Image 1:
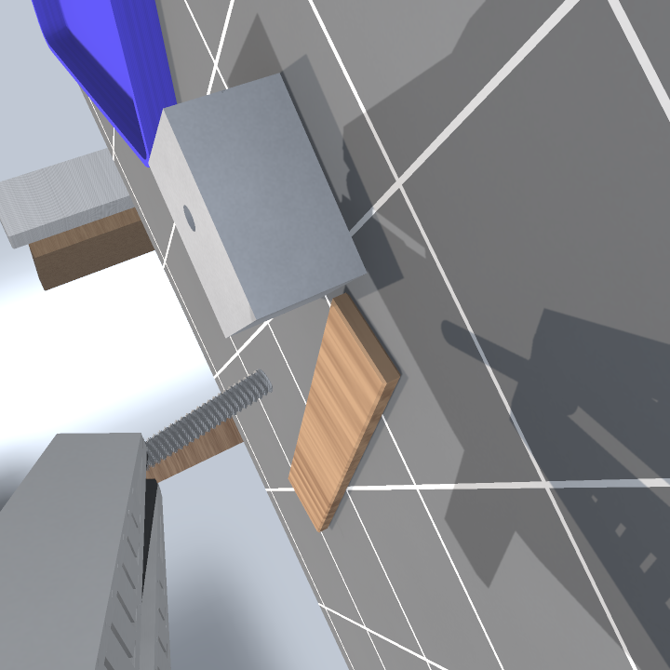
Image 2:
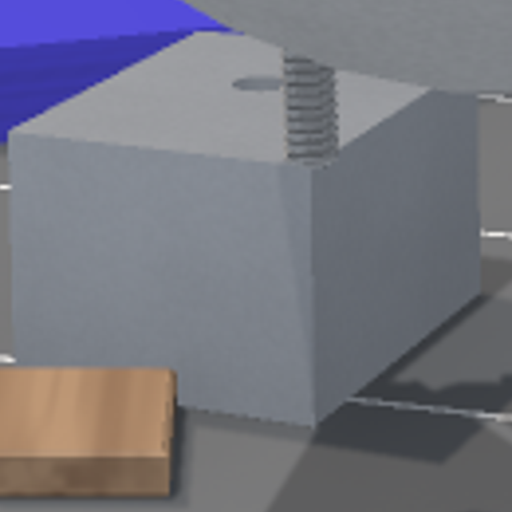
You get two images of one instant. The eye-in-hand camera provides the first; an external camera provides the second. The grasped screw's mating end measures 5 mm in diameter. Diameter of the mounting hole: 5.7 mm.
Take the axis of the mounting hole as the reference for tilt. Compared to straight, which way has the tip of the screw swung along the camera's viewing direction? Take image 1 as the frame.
Away from the camera

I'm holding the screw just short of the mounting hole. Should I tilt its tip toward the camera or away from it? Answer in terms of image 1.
Toward the camera.

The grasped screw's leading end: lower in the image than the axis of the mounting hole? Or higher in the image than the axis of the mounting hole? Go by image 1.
lower

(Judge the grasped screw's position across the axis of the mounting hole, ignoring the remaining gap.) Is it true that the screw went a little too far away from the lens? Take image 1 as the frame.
No

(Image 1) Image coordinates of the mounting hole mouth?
(189, 218)

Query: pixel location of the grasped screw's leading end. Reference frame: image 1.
(265, 379)

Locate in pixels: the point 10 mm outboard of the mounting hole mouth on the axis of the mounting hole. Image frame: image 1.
(143, 234)

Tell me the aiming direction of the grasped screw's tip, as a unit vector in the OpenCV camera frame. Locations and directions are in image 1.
[0.79, -0.50, 0.36]

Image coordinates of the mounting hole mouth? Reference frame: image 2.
(261, 84)

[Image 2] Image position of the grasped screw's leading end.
(311, 158)

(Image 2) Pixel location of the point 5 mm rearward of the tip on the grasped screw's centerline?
(309, 104)

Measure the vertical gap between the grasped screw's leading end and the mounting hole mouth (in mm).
4.1

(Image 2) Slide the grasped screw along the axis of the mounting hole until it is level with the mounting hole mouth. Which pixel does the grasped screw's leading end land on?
(312, 204)

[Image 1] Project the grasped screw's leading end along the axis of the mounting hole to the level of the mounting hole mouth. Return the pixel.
(286, 370)
